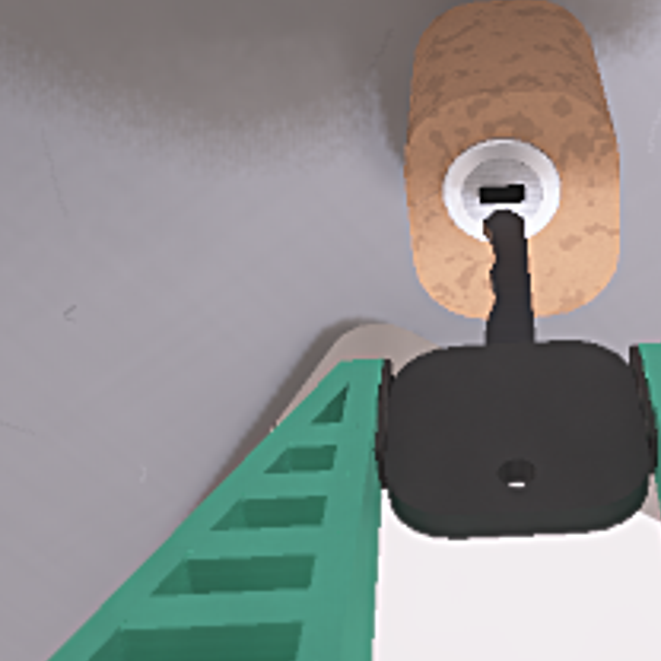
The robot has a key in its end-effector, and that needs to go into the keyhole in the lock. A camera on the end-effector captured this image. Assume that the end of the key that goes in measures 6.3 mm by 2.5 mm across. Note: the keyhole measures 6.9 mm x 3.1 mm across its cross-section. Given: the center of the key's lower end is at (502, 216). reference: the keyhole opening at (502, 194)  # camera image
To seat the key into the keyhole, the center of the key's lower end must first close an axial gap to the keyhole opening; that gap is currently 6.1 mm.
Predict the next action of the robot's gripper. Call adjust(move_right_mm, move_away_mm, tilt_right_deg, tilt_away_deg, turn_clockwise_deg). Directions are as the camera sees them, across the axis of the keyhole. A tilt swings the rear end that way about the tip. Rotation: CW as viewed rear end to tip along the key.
adjust(0.1, -0.2, 0, 0, 0)
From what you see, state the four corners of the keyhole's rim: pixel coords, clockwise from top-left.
(478, 186), (524, 183), (525, 202), (479, 204)
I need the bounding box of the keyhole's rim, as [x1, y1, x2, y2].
[478, 183, 525, 204]
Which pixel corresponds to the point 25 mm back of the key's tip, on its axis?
(508, 316)
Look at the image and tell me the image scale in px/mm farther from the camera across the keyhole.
5.8
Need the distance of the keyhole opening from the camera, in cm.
16.6 cm
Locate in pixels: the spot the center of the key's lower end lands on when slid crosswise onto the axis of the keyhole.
(503, 215)
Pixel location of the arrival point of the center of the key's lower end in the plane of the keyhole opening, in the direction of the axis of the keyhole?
(501, 195)
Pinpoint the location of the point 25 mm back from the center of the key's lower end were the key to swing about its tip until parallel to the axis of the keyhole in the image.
(508, 316)
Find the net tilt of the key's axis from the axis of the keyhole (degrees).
0.1
